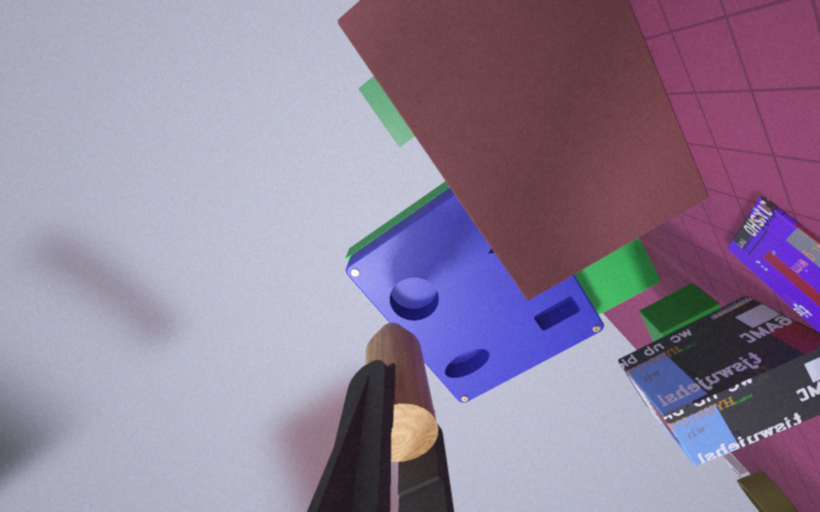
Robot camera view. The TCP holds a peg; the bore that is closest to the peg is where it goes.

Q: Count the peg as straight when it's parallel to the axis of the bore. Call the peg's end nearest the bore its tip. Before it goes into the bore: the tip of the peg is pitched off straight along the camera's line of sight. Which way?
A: Away from the lens
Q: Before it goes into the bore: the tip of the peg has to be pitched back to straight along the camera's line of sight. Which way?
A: Toward the lens
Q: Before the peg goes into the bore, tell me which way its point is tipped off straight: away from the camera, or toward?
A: Away
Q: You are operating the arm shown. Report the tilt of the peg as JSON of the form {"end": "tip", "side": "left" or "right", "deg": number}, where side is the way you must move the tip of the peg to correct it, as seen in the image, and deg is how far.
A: {"end": "tip", "side": "right", "deg": 5}
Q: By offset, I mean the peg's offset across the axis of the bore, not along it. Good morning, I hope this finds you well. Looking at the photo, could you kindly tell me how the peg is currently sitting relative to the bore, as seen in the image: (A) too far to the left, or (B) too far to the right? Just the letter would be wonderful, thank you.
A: A
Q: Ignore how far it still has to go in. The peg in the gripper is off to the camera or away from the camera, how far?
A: Away from the camera, 4 mm.
